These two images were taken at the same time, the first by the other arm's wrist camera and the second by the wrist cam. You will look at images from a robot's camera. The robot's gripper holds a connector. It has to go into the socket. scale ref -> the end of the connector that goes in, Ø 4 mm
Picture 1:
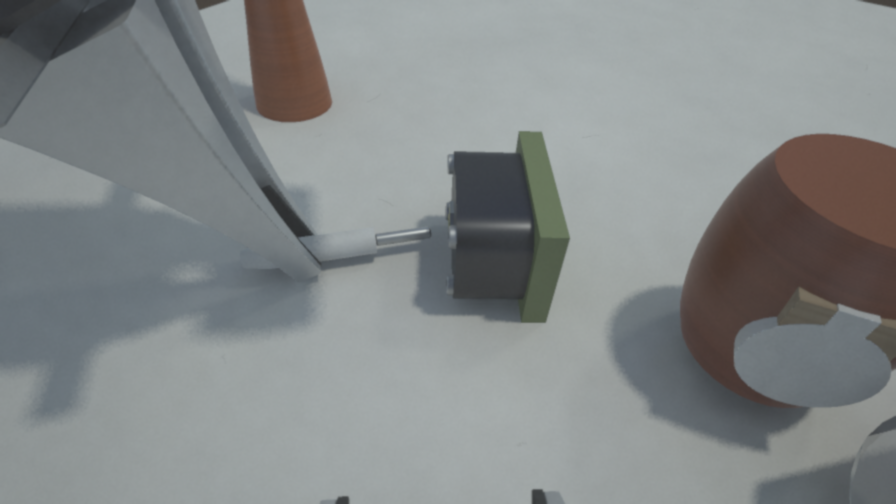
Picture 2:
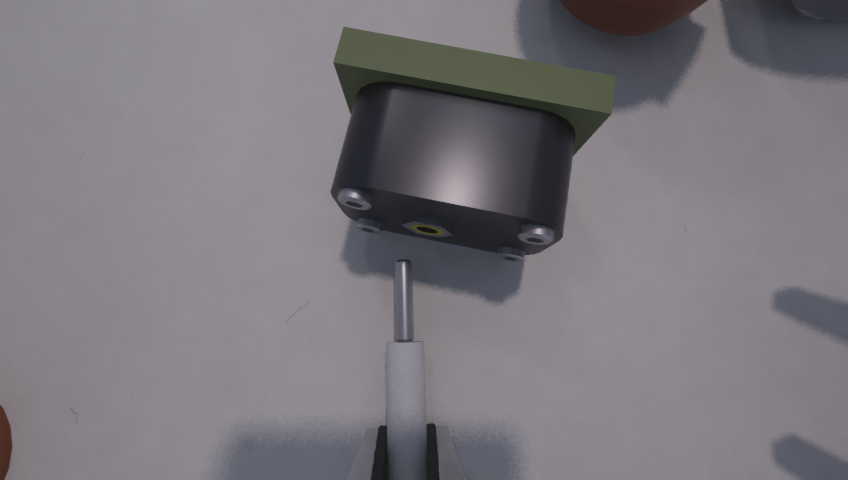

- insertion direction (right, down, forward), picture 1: [1.00, 0.01, 0.06]
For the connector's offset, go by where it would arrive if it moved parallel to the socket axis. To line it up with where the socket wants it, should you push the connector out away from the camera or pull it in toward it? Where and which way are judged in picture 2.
Pull in
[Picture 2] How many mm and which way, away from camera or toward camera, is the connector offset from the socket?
9.9 mm away from the camera.
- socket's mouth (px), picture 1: [449, 218]
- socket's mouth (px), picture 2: [427, 229]
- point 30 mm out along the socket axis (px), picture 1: [349, 216]
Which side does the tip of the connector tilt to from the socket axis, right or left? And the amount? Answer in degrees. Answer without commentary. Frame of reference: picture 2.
left, 13°
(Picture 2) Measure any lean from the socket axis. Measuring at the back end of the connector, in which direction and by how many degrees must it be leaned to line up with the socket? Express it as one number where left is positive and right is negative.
+13°
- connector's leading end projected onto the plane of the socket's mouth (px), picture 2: [408, 236]
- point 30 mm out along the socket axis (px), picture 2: [395, 380]
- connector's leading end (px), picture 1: [430, 232]
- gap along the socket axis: 5.7 mm
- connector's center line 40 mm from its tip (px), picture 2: [407, 452]
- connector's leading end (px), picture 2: [403, 260]
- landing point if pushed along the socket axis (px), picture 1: [447, 232]
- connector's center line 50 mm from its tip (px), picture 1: [269, 255]
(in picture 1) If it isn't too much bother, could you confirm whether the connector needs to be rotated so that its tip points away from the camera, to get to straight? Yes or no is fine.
No
